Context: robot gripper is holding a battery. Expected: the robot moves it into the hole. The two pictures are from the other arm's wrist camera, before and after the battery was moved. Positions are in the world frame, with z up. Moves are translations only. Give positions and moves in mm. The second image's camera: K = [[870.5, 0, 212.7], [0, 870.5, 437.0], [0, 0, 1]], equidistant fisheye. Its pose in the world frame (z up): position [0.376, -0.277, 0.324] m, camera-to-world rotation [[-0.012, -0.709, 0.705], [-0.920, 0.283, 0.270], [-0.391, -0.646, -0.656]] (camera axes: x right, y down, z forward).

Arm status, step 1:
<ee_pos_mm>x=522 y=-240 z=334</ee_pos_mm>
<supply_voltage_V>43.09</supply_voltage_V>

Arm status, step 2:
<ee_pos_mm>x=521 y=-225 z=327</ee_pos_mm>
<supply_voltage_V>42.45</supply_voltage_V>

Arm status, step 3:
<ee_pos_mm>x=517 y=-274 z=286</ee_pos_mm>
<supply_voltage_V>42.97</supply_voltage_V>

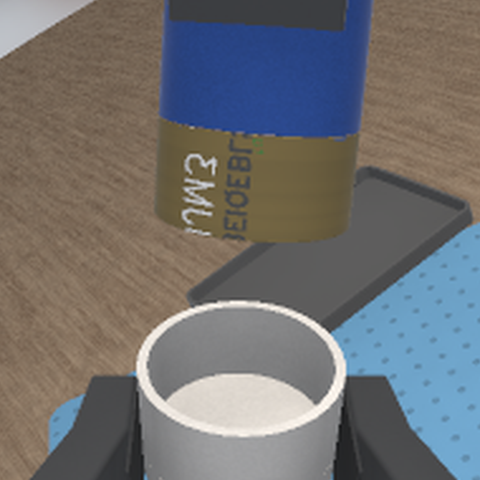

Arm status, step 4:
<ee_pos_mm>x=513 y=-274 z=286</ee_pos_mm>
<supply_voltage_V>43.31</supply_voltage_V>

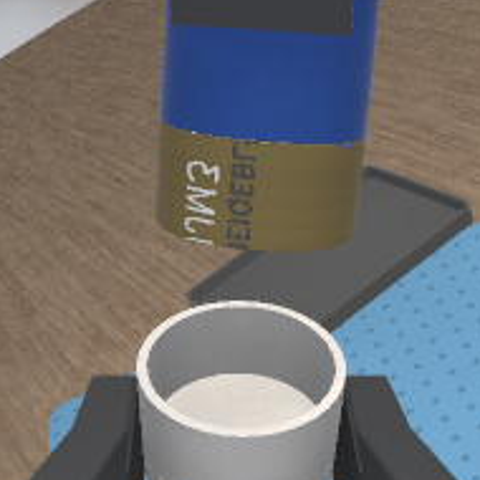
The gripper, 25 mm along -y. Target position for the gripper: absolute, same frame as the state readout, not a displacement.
x=513 y=-299 z=286
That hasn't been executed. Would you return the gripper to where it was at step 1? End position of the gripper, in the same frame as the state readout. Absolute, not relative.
x=522 y=-240 z=334
